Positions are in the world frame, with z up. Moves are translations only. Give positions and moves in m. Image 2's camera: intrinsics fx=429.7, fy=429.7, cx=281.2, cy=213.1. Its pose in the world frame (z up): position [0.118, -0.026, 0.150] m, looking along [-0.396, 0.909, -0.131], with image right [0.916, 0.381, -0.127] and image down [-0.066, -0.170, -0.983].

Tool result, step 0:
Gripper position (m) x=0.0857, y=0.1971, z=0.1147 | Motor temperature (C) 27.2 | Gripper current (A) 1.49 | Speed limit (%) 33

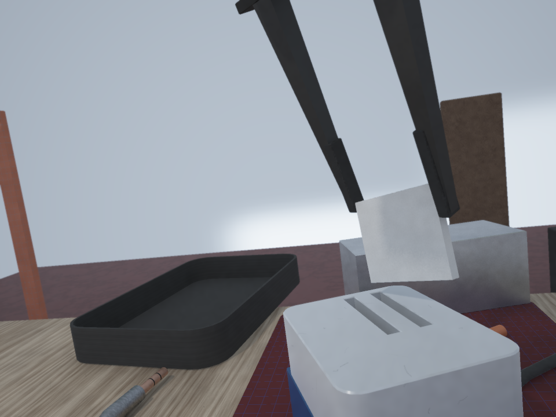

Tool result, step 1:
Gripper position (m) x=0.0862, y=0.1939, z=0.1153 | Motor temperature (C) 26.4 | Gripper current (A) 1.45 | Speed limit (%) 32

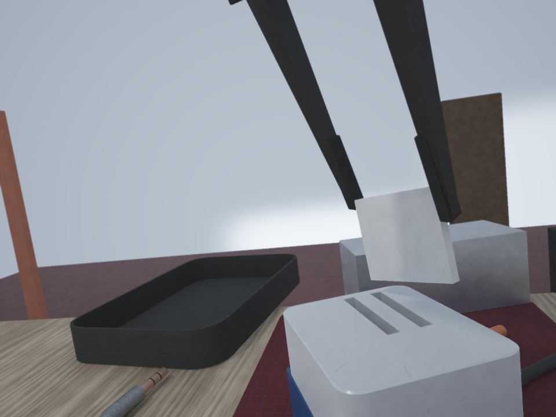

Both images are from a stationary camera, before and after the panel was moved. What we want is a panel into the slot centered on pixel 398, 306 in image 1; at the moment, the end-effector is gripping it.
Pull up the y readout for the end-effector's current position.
0.1939 m
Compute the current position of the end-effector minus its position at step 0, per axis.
x=0.0005, y=-0.0032, z=0.0006
